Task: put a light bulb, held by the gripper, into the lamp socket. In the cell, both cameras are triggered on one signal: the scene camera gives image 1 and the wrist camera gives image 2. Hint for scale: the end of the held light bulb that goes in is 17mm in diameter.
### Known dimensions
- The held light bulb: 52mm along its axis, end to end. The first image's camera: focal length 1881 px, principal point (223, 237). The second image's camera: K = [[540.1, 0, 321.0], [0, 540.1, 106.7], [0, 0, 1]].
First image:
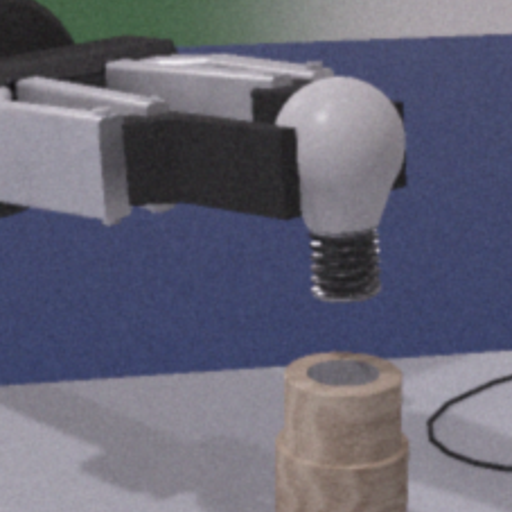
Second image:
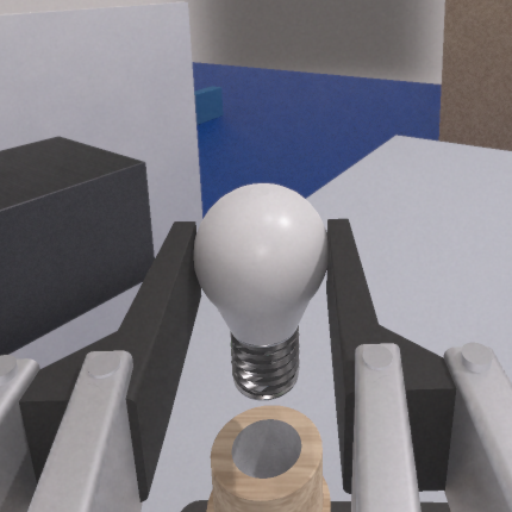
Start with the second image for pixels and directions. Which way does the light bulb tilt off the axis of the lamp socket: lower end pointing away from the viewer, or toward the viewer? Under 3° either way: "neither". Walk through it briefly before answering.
If it were straight, the light bulb would be seen about 50° from end-on
It's seen about 45° from end-on
Its rear end leans 50 - 45 = 5° toward the viewer, so its lower end points away from the viewer
Answer: Away
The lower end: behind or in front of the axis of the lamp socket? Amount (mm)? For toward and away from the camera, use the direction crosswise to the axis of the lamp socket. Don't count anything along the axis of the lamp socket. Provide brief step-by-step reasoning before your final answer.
The second image: lower end at (266, 375), lamp socket at (266, 447)
The first image: lower end at (346, 293), lamp socket at (343, 372)
Let g be the gap along the axis, d the offset away from the second image's camera, and s the offset to the right in the second image
s ≈ 0.6 mm
In the second image it looks 15.3 mm out along the axis: 0.7 g + 0.72 d = 15.3
In the first image it looks 18.9 mm out along the axis: 0.93 g - 0.23 d - 0.28 s = 18.9
Solving: g = 20.8 mm, d = 1.1 mm
Answer: 1.1 mm behind
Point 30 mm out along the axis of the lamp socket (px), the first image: (345, 254)
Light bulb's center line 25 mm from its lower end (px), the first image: (341, 190)
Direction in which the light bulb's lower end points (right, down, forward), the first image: [0.07, 0.97, 0.24]
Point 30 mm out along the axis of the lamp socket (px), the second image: (262, 346)
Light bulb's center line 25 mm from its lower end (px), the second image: (263, 291)
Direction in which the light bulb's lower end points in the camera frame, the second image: [-0.01, 0.95, 0.32]
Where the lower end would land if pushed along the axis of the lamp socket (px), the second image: (268, 442)
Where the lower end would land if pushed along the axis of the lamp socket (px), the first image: (345, 374)
